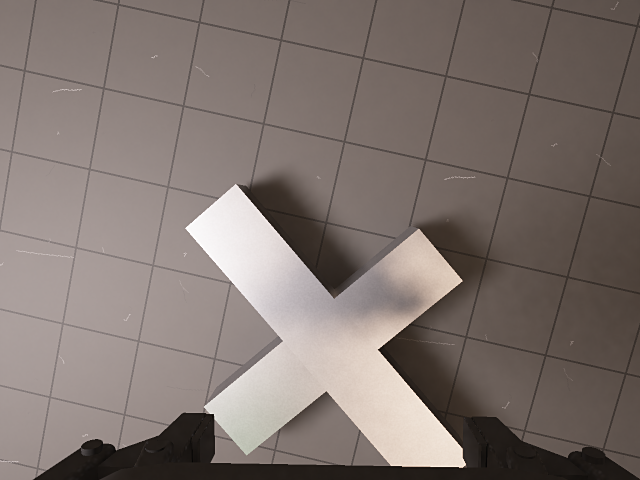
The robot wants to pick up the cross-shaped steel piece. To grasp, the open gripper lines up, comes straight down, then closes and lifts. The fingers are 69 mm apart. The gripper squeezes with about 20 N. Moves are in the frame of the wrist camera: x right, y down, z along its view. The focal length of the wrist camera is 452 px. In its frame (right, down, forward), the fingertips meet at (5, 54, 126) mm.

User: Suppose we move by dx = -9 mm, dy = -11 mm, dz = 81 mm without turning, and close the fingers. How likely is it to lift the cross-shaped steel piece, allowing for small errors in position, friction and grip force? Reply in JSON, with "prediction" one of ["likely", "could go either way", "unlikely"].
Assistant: {"prediction": "unlikely"}

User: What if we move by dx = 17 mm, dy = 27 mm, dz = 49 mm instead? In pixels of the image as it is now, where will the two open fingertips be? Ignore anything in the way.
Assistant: (287, 450) and (466, 453)

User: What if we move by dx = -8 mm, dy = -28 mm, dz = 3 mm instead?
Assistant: (189, 333) and (430, 335)
